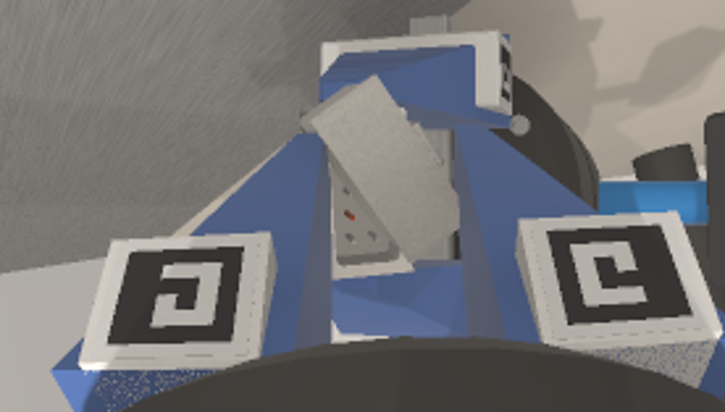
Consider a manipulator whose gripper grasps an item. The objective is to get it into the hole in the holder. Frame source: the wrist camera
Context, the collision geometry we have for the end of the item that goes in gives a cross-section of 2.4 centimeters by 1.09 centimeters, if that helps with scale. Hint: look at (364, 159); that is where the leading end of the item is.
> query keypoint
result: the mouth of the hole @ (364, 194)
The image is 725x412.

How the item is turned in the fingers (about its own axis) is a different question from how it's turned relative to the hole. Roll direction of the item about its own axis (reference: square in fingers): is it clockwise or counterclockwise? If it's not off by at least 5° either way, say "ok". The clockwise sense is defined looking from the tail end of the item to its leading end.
counterclockwise

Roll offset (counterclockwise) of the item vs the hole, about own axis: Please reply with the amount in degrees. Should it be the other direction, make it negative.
+32

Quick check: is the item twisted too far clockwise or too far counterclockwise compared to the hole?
counterclockwise

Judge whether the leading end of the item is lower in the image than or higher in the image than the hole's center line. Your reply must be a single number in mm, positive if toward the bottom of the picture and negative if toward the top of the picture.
-6

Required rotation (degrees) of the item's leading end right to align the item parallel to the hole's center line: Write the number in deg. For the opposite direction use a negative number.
0

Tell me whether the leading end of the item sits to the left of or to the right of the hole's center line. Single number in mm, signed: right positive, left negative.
0

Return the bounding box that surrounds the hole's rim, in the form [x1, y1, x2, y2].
[327, 121, 400, 266]

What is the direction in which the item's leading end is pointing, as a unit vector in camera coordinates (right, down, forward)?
[-0.19, -0.16, 0.97]

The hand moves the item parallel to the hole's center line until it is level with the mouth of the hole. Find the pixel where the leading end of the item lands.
(362, 158)
